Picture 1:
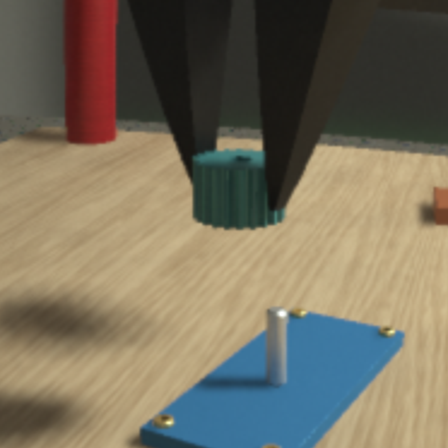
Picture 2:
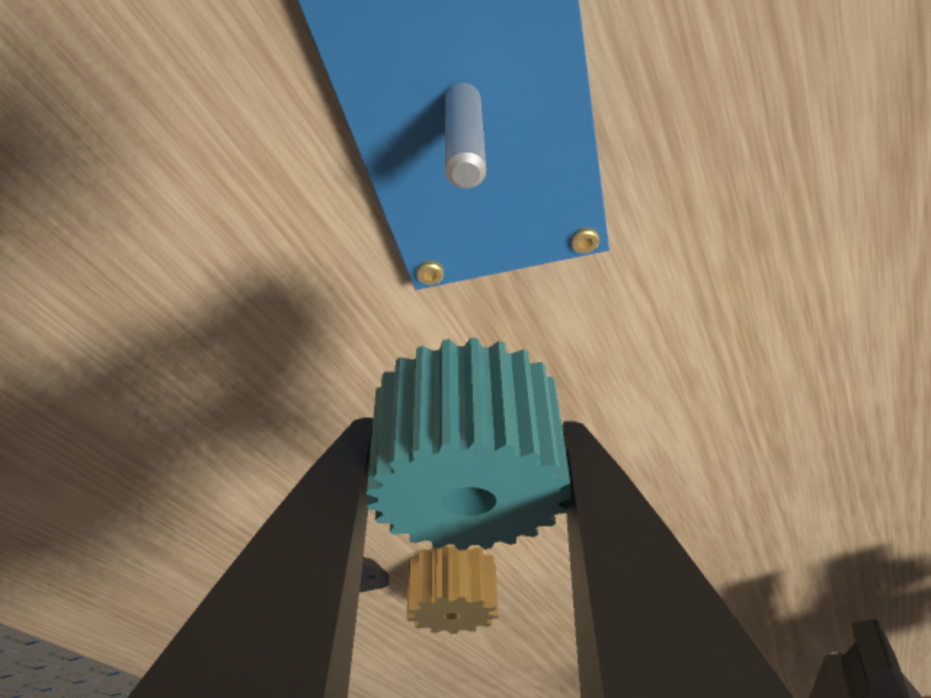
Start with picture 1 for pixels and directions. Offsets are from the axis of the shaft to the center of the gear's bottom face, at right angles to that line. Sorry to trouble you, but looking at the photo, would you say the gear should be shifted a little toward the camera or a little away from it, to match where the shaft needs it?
away
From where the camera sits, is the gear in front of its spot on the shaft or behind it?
in front
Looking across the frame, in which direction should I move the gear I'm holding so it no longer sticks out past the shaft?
To the right.
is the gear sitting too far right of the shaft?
no
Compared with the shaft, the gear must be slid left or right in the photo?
Right
